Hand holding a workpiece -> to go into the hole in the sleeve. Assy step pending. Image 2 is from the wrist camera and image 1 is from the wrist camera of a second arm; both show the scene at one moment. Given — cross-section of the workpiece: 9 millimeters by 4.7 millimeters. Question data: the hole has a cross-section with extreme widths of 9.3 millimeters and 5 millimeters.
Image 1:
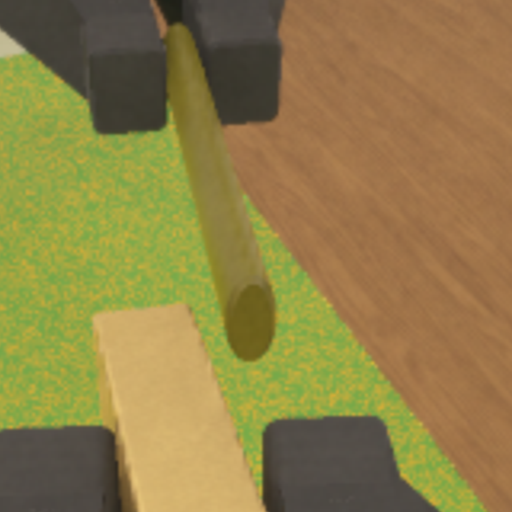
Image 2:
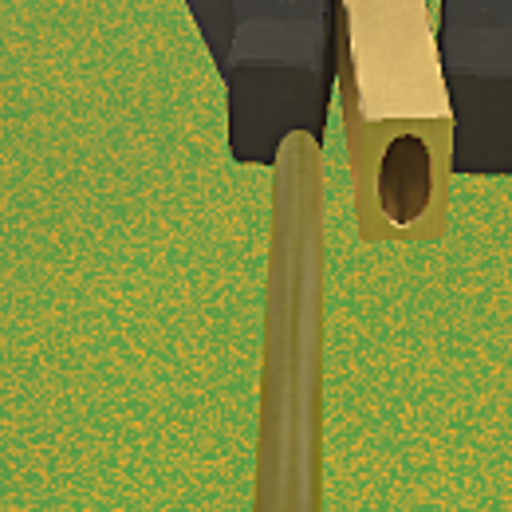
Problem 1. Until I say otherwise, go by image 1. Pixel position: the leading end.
(252, 323)

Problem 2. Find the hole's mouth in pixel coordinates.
(145, 373)

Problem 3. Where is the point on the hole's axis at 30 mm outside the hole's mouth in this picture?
(105, 228)

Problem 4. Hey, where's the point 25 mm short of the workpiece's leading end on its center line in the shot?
(216, 194)

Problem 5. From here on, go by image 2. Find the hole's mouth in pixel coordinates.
(405, 181)

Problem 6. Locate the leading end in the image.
(299, 173)

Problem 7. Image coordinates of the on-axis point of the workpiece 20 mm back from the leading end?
(295, 297)

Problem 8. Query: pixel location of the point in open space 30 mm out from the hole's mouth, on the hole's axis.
(442, 389)

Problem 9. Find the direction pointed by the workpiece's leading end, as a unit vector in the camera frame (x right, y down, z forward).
[0.01, -0.72, 0.69]

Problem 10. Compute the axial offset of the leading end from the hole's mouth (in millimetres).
2.2

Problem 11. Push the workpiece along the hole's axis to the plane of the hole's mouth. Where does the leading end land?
(298, 160)

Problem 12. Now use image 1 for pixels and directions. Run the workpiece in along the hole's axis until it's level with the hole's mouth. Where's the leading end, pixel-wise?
(257, 335)

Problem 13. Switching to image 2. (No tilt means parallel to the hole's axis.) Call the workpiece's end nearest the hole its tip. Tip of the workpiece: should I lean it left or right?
Left.

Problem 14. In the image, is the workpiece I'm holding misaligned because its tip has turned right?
Yes

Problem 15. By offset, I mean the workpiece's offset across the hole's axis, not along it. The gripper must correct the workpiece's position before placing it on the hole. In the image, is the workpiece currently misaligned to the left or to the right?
To the left

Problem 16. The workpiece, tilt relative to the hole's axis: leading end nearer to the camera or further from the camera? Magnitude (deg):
4° further

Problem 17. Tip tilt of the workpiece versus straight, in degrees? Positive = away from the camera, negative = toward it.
+4°

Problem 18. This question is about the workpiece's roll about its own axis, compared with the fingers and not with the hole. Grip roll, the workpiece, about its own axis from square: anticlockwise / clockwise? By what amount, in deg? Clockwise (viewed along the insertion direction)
0°

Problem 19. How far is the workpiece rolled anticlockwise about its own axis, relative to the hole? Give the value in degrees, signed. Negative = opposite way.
0

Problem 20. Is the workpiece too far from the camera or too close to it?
Too close to the camera, by 3.8 mm.
